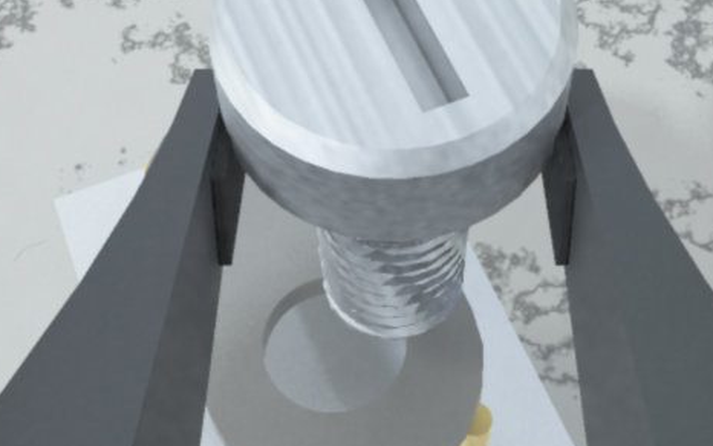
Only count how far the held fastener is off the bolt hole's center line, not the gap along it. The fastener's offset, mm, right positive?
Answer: 9 mm
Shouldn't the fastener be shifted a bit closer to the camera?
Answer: Yes
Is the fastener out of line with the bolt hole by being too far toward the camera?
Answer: No
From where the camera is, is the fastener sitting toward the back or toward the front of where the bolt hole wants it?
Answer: back
